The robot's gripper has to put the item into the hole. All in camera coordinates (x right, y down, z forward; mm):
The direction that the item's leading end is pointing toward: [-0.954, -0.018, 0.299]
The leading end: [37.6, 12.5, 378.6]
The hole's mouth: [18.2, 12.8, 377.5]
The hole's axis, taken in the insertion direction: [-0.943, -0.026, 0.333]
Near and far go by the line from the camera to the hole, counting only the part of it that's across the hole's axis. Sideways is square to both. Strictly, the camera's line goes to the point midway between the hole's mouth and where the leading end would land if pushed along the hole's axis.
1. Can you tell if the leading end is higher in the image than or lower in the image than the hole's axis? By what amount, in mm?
higher, 1 mm
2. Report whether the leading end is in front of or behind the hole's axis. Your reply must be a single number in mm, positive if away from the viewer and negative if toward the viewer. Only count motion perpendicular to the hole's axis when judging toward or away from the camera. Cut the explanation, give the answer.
+8
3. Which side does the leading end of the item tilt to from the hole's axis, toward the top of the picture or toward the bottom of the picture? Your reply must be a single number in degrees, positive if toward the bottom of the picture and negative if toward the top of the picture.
+1
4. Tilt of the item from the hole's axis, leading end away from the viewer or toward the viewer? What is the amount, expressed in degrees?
toward, 2°
